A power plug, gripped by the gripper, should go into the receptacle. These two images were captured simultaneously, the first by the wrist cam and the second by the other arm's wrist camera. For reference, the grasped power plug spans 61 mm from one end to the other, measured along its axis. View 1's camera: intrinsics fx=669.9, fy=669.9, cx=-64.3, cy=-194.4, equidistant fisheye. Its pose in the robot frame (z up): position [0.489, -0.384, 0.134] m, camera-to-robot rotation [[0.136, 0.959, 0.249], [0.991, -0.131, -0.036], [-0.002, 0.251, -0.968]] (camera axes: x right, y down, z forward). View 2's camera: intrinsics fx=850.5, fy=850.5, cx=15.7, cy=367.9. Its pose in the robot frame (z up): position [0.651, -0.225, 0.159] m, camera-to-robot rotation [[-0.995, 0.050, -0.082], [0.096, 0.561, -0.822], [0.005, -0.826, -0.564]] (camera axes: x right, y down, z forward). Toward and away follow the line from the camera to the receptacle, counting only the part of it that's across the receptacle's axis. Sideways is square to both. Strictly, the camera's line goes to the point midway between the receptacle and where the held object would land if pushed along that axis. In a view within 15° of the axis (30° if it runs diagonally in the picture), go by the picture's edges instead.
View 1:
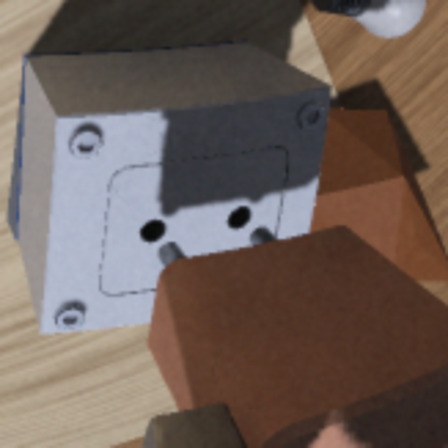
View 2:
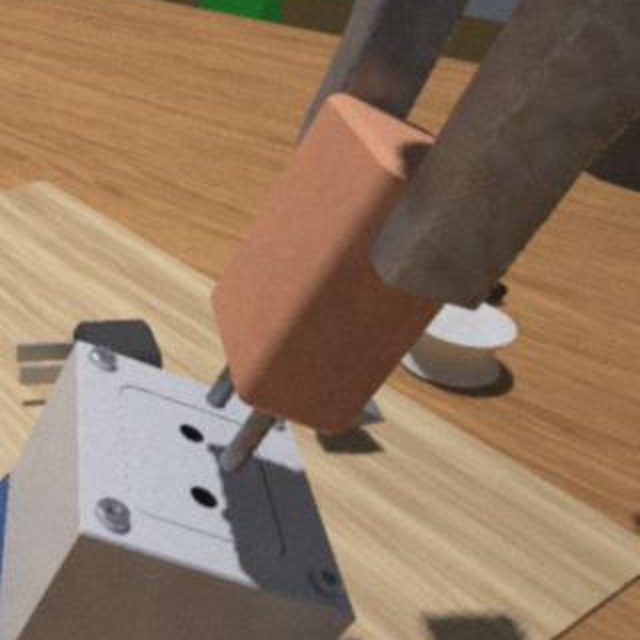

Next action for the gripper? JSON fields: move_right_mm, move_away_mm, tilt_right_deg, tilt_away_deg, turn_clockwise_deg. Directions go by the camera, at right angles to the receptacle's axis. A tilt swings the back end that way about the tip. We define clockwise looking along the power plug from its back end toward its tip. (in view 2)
{"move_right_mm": -0.5, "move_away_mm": 0.0, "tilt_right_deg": 0, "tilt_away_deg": 0, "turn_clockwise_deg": 0}
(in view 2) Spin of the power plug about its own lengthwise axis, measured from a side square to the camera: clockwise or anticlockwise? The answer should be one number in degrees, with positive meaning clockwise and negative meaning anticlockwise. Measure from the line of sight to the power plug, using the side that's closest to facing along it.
-27
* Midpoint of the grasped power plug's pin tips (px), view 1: (214, 242)
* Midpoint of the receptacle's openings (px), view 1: (197, 224)
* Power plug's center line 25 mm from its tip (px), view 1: (269, 311)
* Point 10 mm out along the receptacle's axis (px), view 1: (215, 248)
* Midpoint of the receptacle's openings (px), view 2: (197, 463)
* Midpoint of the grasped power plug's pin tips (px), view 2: (221, 433)
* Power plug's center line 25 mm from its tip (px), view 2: (291, 330)
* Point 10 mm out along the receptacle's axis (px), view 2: (222, 426)
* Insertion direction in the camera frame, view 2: [-0.35, 0.76, 0.54]
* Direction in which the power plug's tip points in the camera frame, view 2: [-0.36, 0.76, 0.54]
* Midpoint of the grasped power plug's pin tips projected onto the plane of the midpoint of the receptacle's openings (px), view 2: (199, 465)
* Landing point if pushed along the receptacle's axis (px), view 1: (198, 222)
